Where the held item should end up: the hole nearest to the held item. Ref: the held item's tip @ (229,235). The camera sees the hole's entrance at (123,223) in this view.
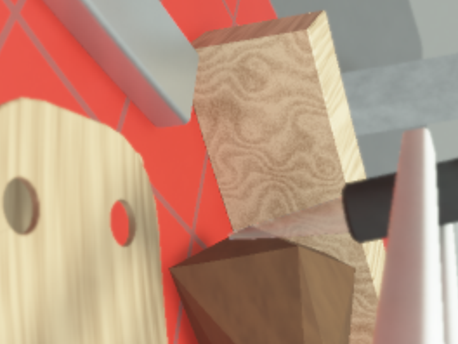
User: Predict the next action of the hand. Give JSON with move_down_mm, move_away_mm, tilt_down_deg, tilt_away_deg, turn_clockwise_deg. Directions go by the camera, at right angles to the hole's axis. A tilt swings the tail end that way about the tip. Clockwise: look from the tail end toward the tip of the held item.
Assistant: {"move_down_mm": -3.7, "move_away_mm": -3.9, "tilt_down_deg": 5, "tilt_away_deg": -6, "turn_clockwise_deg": 0}
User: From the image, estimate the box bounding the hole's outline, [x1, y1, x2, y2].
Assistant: [109, 199, 135, 247]
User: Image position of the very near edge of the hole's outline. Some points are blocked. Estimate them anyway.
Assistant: (110,223)
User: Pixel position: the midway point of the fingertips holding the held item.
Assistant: (428,175)
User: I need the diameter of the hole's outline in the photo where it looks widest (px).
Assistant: 48
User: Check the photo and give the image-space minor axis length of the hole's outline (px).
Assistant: 26
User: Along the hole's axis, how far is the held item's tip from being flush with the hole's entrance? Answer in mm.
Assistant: 21 mm
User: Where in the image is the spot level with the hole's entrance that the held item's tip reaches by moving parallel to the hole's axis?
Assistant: (135,241)
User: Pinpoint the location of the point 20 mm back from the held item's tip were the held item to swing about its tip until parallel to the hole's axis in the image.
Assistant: (331,226)
